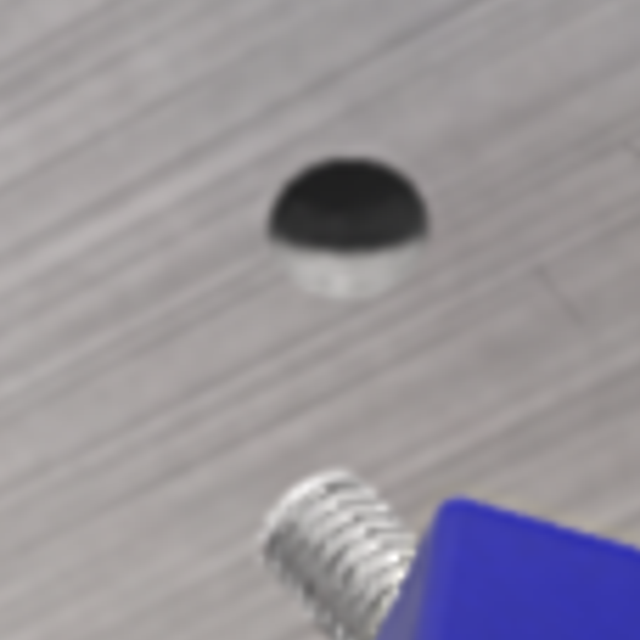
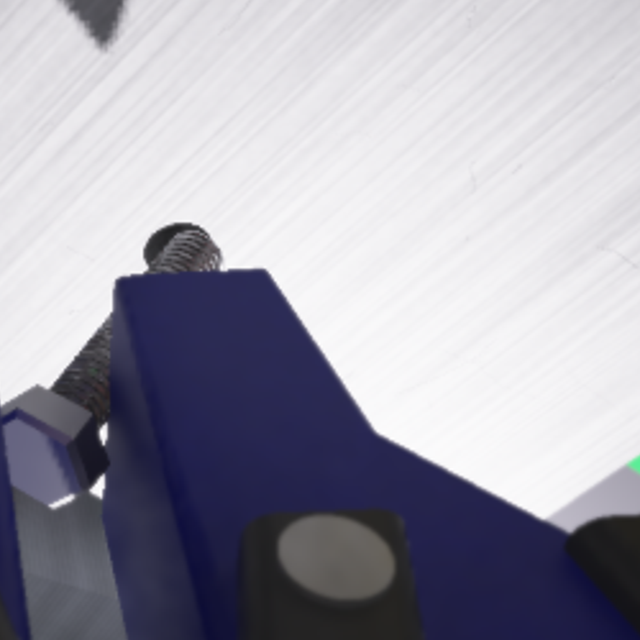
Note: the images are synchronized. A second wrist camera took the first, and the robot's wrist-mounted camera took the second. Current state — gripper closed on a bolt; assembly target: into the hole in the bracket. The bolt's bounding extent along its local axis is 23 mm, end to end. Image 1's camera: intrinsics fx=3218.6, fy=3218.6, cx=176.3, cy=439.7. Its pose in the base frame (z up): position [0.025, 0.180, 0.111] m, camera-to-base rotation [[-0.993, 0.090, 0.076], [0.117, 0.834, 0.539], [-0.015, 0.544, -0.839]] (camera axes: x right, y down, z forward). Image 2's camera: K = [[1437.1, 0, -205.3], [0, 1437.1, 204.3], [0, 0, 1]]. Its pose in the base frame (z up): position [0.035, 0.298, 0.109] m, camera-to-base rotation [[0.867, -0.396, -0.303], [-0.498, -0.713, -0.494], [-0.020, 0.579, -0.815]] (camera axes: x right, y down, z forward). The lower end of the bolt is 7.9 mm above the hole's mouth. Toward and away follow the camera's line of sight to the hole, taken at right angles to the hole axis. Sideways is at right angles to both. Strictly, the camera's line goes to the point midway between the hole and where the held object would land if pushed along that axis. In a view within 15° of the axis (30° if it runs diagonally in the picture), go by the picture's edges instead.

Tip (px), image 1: (311, 520)
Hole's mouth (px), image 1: (348, 228)
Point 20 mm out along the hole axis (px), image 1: (371, 603)
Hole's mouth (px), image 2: (177, 250)
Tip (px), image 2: (197, 254)
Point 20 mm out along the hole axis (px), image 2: (240, 442)
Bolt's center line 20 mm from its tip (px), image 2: (57, 431)
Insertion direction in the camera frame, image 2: [0.02, -0.58, 0.81]
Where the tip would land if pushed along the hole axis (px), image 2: (174, 187)
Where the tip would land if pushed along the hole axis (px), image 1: (306, 381)
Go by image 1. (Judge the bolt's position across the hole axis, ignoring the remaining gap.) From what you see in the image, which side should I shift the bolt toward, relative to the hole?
The right
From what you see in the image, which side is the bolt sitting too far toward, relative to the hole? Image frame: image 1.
The left
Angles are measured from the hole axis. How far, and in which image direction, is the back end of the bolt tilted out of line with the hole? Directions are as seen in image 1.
32° to the right
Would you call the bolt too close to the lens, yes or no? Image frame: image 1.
No
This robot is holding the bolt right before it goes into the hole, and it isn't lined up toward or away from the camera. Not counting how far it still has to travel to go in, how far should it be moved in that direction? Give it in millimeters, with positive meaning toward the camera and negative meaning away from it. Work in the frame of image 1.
+5.5 mm
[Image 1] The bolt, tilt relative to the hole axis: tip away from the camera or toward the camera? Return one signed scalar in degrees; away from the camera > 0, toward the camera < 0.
-15
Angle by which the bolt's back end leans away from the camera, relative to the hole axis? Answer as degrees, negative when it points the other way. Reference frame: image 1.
15
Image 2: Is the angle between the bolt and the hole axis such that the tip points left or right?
Right
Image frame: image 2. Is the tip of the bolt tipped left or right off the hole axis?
Right
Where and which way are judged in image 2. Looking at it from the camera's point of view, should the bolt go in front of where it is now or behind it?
behind
